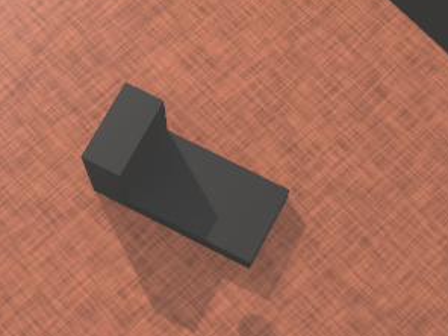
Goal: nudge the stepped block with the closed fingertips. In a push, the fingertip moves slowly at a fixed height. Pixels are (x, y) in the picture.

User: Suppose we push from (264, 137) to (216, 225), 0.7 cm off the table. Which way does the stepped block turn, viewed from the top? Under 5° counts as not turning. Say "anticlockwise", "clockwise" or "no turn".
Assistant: clockwise
